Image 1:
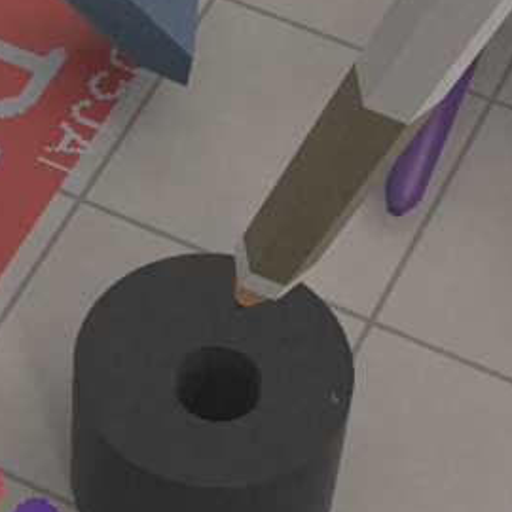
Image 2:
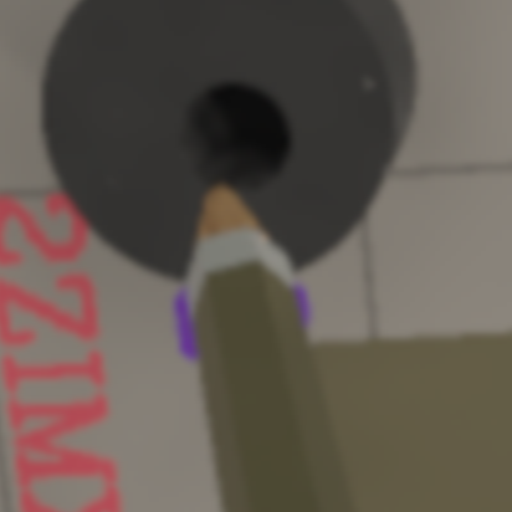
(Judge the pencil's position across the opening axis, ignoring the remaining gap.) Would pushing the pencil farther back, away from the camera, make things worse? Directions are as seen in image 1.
No

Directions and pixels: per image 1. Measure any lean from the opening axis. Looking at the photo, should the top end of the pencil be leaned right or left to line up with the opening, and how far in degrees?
Left, 8.8°

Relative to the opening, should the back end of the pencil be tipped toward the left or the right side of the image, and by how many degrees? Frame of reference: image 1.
Toward the left side, 8.8 degrees

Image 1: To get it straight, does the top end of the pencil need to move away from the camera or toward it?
Away

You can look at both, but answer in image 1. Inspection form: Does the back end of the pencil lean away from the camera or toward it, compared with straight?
The back end leans 18.7° toward the camera.

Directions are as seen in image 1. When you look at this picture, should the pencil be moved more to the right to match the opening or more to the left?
left

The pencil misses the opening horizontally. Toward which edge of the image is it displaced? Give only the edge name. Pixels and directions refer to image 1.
right

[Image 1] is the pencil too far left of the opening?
no
